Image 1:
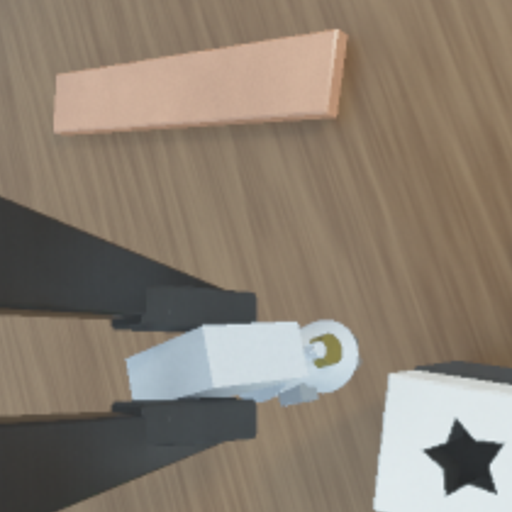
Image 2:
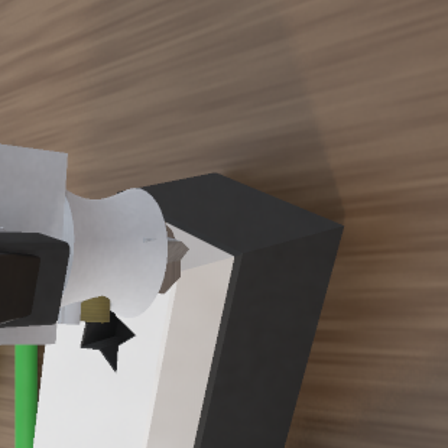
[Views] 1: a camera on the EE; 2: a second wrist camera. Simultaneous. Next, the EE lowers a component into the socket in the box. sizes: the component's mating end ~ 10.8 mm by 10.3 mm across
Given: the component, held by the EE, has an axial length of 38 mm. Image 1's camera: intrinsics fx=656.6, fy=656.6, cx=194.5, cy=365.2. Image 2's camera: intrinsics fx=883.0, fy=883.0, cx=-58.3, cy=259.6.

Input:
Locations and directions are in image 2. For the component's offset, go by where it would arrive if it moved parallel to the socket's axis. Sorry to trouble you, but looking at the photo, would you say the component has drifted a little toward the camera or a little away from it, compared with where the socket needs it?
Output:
toward
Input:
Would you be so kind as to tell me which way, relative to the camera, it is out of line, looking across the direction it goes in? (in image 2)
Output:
Toward the camera
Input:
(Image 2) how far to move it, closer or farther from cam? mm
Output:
farther, 23.6 mm
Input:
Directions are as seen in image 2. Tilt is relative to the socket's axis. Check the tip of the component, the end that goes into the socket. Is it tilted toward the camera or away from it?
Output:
Away from it
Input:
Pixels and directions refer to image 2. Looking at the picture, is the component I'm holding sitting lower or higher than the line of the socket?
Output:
higher
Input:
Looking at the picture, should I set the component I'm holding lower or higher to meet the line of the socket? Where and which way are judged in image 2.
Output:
lower
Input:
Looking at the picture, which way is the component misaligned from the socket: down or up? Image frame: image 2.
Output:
Up
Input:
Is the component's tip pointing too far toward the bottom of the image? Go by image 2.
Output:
Yes
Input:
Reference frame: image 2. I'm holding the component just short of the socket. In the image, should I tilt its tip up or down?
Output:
Up
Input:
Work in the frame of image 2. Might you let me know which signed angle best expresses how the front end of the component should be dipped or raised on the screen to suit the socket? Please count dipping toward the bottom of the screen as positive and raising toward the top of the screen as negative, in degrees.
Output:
-12°
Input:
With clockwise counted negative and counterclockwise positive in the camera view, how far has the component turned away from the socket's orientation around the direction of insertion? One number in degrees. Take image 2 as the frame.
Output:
+20°
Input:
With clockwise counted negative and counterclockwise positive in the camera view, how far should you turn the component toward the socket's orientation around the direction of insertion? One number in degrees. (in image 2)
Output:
-20°
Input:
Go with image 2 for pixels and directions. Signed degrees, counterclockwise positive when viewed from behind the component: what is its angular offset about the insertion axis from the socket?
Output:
+20
